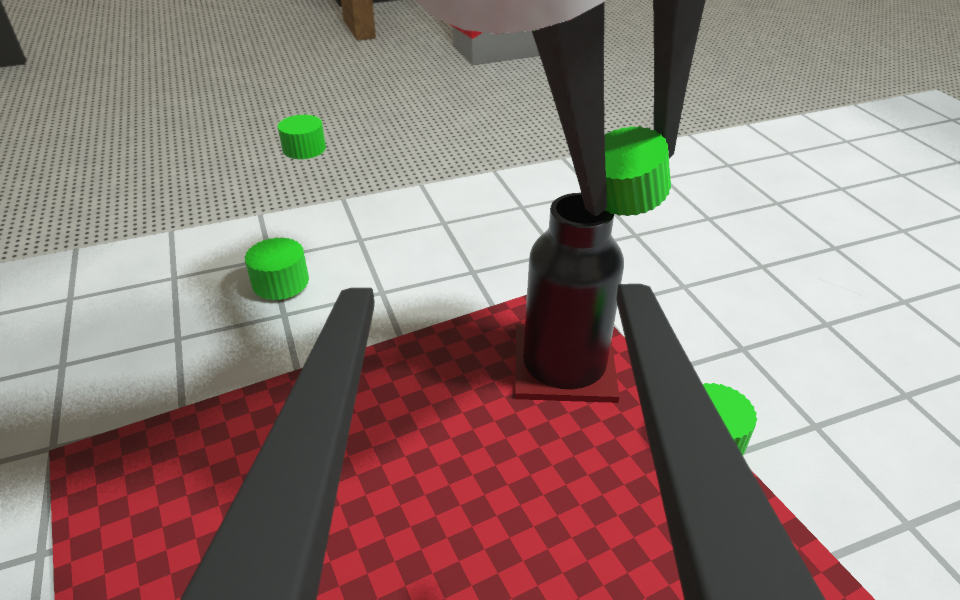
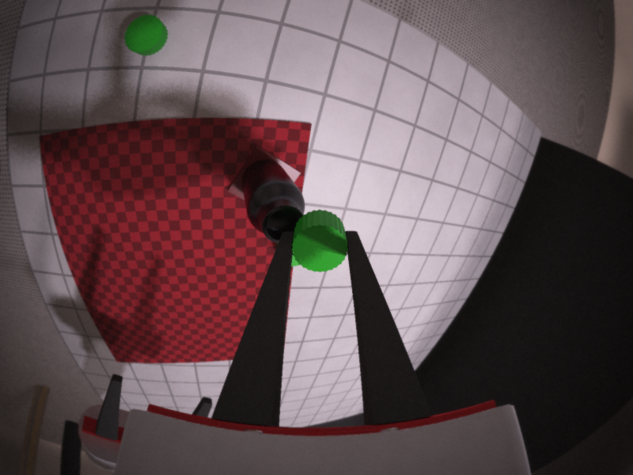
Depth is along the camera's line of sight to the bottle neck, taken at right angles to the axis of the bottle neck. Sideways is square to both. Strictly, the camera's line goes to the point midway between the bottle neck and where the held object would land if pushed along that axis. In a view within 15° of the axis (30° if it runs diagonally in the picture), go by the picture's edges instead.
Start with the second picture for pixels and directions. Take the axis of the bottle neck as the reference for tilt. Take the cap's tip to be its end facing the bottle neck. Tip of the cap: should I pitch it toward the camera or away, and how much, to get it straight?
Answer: Toward, 8.7°
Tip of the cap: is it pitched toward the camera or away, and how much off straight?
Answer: Away, 8.7°
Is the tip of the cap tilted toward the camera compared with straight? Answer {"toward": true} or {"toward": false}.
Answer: {"toward": false}
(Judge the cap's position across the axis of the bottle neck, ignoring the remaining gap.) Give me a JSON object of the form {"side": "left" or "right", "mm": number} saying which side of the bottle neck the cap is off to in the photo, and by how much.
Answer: {"side": "right", "mm": 16.0}
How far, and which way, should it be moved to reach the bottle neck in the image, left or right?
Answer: 16.0 mm left
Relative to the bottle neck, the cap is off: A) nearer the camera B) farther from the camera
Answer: B
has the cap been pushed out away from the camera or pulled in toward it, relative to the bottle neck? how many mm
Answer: pushed out away from the camera, 13.4 mm
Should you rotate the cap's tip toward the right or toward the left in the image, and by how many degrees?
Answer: Toward the left, 16.3°
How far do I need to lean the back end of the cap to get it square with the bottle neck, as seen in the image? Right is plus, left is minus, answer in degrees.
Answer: 16.3°
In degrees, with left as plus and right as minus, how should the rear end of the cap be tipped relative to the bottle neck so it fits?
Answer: -16.3°
